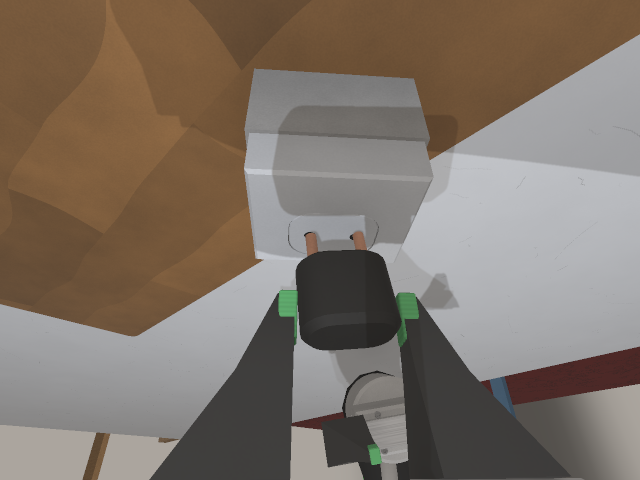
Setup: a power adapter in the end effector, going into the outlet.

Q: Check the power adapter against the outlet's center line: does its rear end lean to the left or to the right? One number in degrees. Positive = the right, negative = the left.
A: +6
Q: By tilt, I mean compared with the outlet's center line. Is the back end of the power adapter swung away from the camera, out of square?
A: No
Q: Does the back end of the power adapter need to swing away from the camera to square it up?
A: Yes
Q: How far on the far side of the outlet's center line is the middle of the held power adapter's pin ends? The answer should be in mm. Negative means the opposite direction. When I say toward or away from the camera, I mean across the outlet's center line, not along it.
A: -5.3
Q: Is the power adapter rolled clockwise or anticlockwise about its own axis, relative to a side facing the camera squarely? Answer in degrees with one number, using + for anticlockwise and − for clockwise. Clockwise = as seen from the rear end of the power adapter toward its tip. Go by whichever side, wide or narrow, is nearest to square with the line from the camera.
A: -12
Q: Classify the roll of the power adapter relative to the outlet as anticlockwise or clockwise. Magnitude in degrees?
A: 0 degrees
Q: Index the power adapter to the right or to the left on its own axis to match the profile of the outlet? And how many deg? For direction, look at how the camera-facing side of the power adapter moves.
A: 0 degrees
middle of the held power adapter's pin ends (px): (334, 234)
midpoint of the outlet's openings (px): (332, 236)
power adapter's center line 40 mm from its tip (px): (350, 324)
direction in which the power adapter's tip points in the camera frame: [-0.10, -0.74, 0.66]
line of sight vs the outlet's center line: 55 degrees
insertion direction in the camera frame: [-0.01, -0.82, 0.57]
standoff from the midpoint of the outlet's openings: 3.2 mm
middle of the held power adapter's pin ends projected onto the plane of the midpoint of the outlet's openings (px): (334, 228)
